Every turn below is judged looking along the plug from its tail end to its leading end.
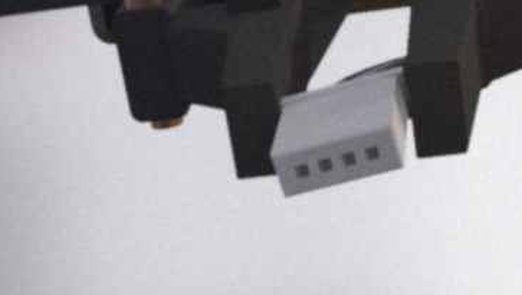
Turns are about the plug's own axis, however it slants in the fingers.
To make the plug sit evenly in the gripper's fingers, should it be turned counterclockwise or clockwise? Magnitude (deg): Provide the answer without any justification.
8 degrees counterclockwise
